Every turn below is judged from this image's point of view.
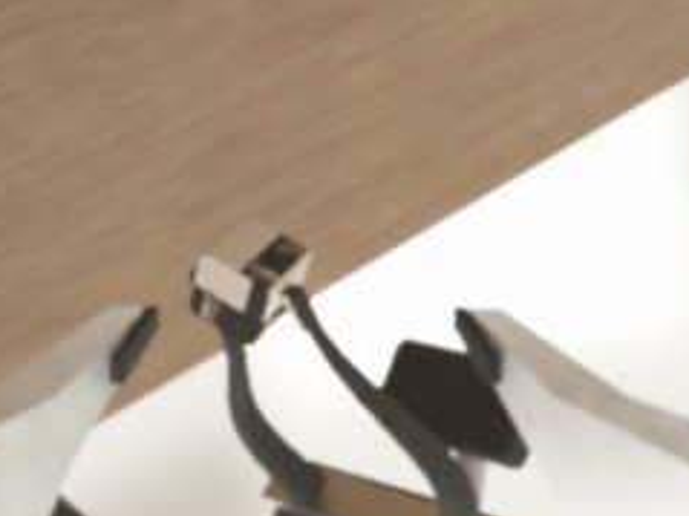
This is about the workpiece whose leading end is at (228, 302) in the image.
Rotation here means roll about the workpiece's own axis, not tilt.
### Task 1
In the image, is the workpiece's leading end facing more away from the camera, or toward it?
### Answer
toward
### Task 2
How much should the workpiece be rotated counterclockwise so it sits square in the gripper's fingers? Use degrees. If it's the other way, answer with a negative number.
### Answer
27
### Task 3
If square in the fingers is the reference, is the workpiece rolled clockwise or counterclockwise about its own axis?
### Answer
clockwise
